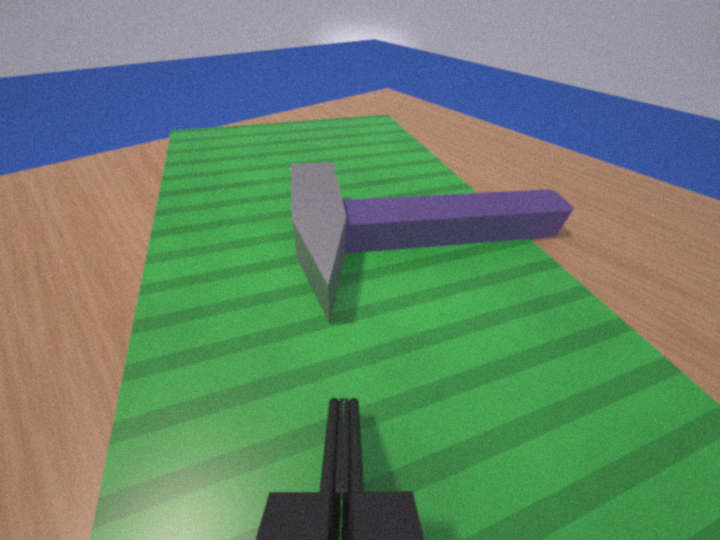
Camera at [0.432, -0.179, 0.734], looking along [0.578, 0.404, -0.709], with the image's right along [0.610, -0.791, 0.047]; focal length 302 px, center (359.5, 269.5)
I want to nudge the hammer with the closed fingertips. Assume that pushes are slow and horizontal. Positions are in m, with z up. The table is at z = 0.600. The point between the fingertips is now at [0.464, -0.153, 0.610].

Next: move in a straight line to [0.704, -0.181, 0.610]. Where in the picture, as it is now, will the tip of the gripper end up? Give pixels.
[561, 197]

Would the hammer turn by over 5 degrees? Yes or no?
Yes
